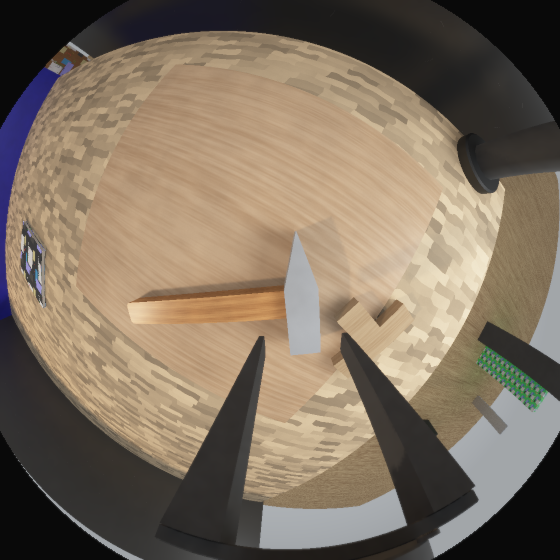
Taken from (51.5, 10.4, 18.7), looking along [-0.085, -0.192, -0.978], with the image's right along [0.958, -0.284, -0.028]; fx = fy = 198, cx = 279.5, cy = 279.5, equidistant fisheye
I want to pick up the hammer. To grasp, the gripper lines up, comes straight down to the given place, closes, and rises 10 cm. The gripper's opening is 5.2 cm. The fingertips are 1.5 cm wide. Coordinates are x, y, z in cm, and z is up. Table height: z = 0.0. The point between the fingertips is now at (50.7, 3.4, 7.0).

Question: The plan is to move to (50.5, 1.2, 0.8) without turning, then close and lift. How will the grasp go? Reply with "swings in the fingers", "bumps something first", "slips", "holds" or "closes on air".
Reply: holds

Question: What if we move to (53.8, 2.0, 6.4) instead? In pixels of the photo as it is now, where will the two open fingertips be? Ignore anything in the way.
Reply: (313, 345) and (379, 339)

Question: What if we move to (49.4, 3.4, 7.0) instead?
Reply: (247, 348) and (322, 346)
